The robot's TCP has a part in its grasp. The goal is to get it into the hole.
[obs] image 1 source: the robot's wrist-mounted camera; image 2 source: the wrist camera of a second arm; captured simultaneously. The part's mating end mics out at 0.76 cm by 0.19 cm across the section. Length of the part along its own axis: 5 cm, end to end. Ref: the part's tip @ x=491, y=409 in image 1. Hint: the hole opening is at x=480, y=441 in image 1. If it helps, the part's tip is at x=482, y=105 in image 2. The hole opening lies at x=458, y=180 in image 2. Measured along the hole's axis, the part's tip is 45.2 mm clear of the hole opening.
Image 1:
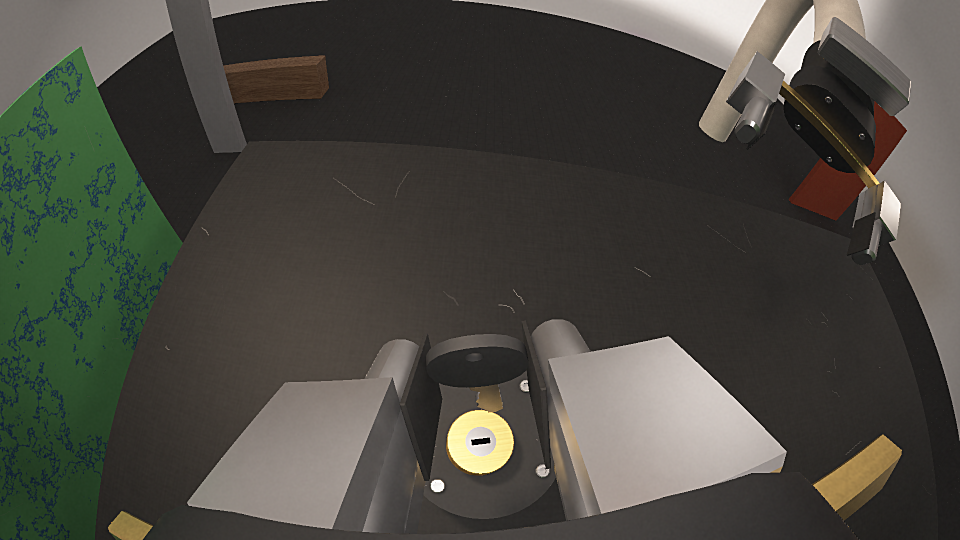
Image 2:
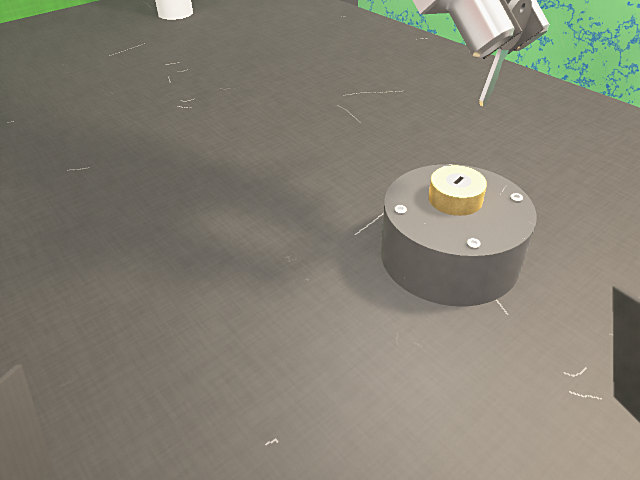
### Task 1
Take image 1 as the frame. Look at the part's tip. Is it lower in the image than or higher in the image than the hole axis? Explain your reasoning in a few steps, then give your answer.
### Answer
Leading end at x=491, y=409, hole at x=480, y=441
Gap along the axis ≈ 45.2 mm
Pushed straight in, it lands at x=476, y=432
Its miss has a component of 9.2 px toward the top of the picture
Scale that way ≈ 2.18 px/mm
Offset = 9.2 / 2.18 = 4.2 mm
Answer: higher
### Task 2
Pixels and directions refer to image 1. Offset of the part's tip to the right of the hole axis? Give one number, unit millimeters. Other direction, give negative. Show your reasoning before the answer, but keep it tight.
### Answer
Leading end at x=491, y=409, hole at x=480, y=441
Gap along the axis ≈ 45.2 mm
Pushed straight in, it lands at x=476, y=432
Its miss has a component of 4.5 px to the left
Scale that way ≈ 2.28 px/mm
Offset = 4.5 / 2.28 = 2.0 mm
Answer: -2.0
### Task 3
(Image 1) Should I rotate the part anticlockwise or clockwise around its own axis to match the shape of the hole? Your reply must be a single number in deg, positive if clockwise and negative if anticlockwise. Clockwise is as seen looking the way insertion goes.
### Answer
-3
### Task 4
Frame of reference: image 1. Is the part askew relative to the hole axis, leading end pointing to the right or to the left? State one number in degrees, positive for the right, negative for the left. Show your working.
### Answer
Leading end at x=491, y=409
50 mm back along its center line: x=470, y=341
If it were straight, that would be at x=528, y=352
The difference has a component of 56.3 px to the left
At about 4.94 px/mm, that's 56.3 / 4.94 = 11.4 mm
Its back end leans asin(11.4 / 50) = 13° that way, so its leading end points to the right
Answer: 13
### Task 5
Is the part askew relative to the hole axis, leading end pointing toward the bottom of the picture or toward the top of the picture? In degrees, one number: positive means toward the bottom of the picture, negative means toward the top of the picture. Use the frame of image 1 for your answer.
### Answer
3
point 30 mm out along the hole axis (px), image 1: x=490, y=430
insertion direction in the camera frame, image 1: [-0.12, 0.57, 0.81]
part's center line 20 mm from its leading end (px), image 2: x=497, y=64
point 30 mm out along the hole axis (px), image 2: x=467, y=131
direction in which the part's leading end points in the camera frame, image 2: [-0.18, 0.81, 0.56]
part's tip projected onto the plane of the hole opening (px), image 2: x=467, y=182
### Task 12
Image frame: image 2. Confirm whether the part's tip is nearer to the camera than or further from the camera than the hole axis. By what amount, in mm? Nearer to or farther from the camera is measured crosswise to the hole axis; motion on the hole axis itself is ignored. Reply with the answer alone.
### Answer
0.5 mm nearer
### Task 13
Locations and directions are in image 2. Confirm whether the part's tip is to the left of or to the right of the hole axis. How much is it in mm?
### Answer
4.6 mm right
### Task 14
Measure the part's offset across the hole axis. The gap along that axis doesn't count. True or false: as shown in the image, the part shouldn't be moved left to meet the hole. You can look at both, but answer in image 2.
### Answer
False
